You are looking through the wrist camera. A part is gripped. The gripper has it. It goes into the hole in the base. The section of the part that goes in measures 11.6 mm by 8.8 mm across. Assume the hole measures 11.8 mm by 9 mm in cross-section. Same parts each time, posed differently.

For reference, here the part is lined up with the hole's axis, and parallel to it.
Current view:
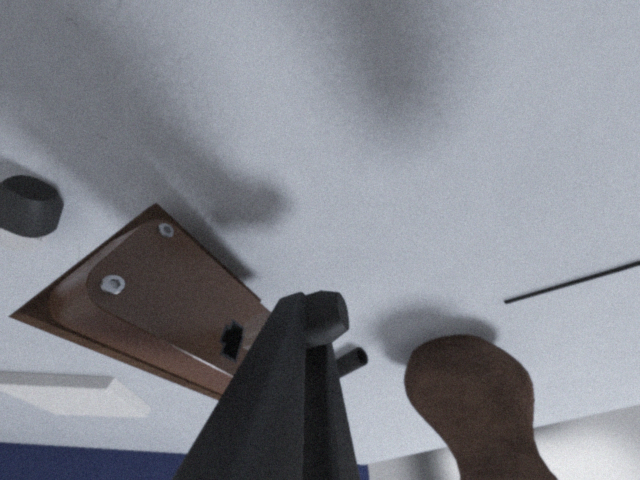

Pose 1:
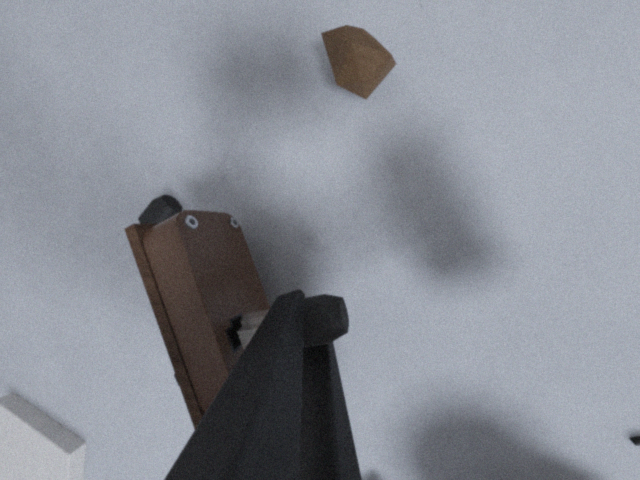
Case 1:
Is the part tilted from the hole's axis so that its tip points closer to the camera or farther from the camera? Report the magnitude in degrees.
5° closer
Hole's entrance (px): (241, 332)
